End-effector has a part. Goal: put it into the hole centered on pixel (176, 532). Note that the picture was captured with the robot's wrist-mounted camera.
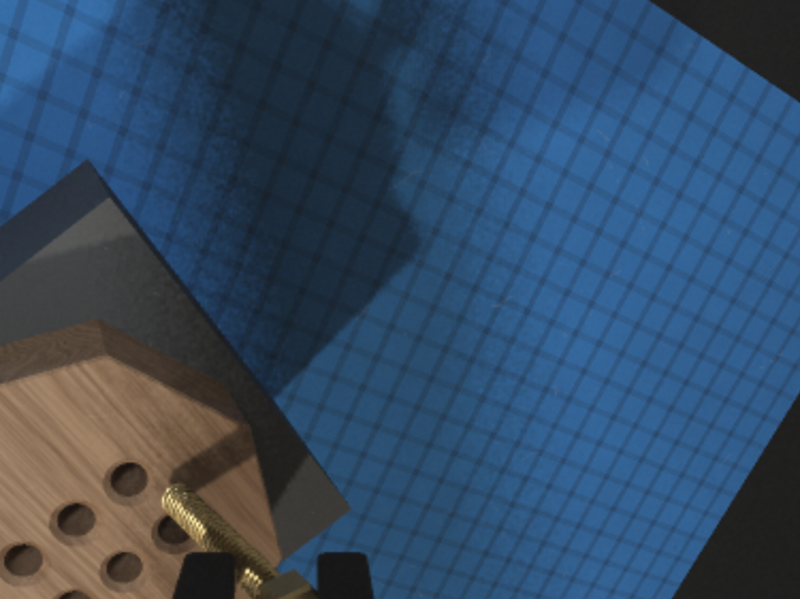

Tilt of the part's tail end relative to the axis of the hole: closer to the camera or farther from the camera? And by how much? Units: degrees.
farther, 12.3 degrees
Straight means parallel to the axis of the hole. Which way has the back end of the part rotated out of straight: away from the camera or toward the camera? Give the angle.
Away from the camera, 12.3°
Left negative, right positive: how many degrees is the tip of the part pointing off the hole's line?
-18.2°
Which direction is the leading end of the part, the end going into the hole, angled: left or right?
left
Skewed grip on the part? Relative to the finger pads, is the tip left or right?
left
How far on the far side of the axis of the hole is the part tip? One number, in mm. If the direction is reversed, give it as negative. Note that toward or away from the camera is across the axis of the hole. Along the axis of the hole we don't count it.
-11
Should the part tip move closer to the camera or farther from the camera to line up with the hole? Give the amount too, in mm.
farther, 11 mm
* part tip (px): (175, 497)
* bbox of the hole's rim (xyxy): [158, 516, 194, 548]
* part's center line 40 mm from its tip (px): (271, 591)
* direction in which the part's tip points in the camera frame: [-0.59, -0.45, 0.67]
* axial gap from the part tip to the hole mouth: 3 mm
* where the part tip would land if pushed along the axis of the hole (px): (173, 491)
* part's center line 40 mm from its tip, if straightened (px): (204, 586)
